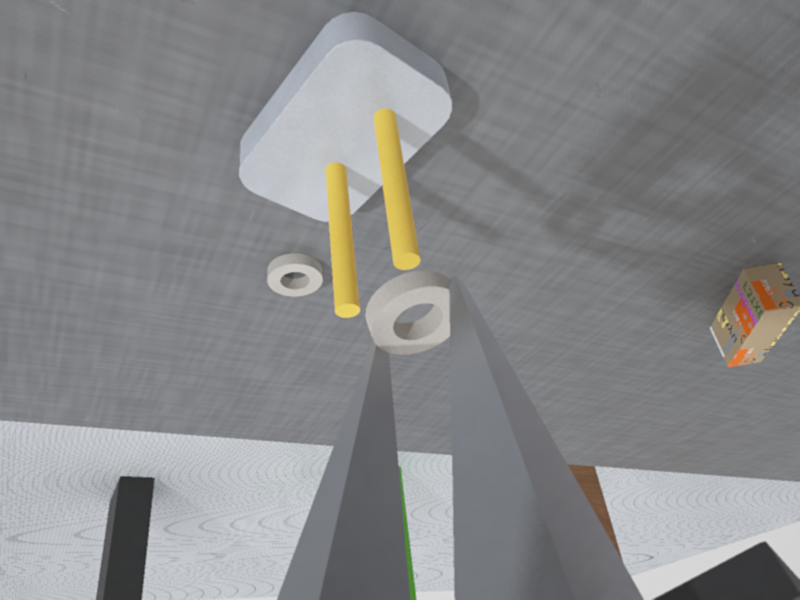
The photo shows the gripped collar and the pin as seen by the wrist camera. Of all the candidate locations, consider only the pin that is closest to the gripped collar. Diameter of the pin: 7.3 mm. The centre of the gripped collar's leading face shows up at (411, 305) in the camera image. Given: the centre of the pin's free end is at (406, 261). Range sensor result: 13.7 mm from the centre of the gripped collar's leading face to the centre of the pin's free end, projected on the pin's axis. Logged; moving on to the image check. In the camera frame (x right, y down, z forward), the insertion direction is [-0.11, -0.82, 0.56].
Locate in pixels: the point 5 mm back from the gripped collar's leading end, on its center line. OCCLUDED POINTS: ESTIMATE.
(416, 318)
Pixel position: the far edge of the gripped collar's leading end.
(416, 334)
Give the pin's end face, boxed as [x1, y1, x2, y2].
[393, 253, 420, 269]
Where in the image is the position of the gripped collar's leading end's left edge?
(365, 318)
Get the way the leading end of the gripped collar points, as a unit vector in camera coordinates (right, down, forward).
[-0.29, -0.69, 0.67]
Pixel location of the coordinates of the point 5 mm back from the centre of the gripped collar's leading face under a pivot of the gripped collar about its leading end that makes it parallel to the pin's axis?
(413, 321)
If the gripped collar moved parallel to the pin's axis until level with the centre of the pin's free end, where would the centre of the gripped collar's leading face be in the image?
(404, 263)
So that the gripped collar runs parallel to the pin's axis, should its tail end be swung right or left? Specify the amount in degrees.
11° left
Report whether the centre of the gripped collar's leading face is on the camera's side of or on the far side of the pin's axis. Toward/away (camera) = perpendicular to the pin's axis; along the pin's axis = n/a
Far side
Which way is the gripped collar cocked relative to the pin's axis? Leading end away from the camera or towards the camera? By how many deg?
8° away
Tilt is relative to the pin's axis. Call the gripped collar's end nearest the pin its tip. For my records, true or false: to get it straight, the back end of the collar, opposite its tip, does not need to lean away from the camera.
False
